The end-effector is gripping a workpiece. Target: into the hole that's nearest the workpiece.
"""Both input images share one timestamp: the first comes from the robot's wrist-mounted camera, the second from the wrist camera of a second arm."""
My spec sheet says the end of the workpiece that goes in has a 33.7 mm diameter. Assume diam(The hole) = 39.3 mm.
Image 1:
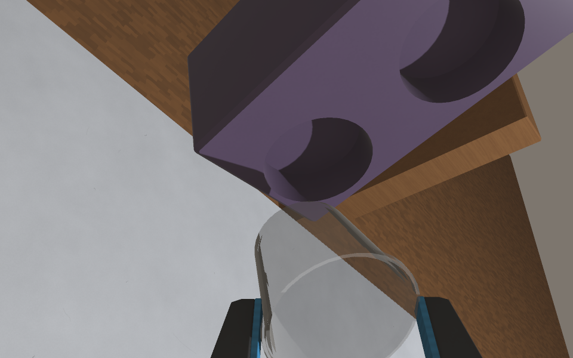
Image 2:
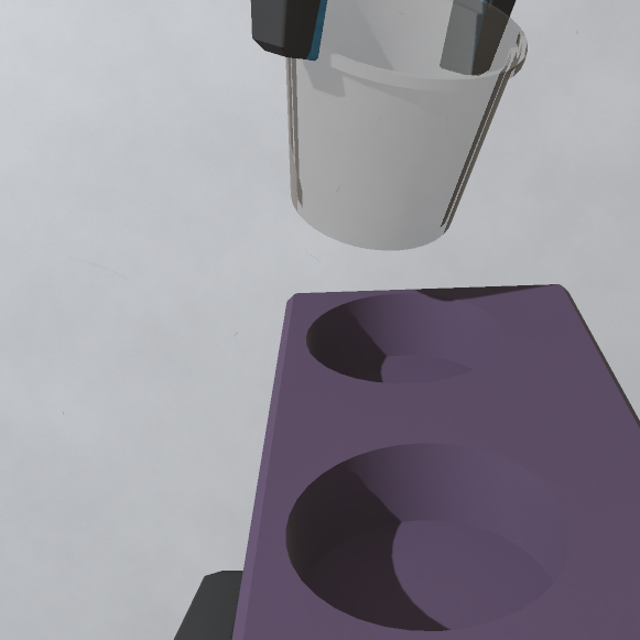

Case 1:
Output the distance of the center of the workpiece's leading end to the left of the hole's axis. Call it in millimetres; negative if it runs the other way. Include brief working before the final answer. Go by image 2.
Leading end at (372, 200), hole at (404, 333)
Gap along the axis ≈ 21.7 mm
Pushed straight in, it lands at (375, 296)
Its miss has a component of 28.1 px to the left
Scale that way ≈ 4.8 px/mm
Offset = 28.1 / 4.8 = 5.9 mm
Answer: 5.9
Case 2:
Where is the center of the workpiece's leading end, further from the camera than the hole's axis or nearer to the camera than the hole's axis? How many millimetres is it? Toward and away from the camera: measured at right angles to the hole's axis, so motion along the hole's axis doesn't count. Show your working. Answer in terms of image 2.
Image 2: leading end at (372, 200), hole at (404, 333)
Image 1: leading end at (303, 244), hole at (318, 163)
Let g be the gap along the axis, d the offset away from image 2's camera, and s the offset to the right in image 2
s ≈ -5.9 mm
In image 2 it looks 27.6 mm out along the axis: 0.89 g + 0.45 d + 0.01 s = 27.6
In image 1 it looks -14.3 mm across the axis (right is positive): -0.91 d - 0.41 s = -14.3
Solving: g = 21.8 mm, d = 18.4 mm
Answer: further, 18.4 mm
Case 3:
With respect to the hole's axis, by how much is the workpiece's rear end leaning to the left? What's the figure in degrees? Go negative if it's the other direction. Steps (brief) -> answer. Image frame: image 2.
Leading end at (372, 200)
30 mm back along its center line: (396, 64)
If it were straight, that would be at (368, 49)
The difference has a component of 28.2 px to the right
At about 5.34 px/mm, that's 28.2 / 5.34 = 5.3 mm
Its rear end leans asin(5.3 / 30) = 10° that way, so its leading end points to the left
Answer: -10
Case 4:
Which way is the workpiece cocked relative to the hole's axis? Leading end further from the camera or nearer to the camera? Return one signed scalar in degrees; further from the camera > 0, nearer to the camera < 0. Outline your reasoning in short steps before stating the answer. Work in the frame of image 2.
If it were straight, the workpiece would be seen about 72° from end-on
It's seen about 57° from end-on
Its rear end leans 72 - 57 = 15° nearer to the camera, so its leading end points further from the camera
Answer: 15
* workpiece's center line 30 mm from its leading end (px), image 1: (333, 302)
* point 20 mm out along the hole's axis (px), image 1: (333, 204)
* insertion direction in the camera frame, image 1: [-0.19, -0.69, 0.70]
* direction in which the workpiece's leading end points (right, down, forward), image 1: [-0.25, -0.42, 0.87]
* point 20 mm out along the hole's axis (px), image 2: (403, 239)
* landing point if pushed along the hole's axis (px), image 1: (290, 199)
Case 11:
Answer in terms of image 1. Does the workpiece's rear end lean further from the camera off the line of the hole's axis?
no
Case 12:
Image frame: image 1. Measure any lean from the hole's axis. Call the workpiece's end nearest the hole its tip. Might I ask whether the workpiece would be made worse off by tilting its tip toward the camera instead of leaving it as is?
No
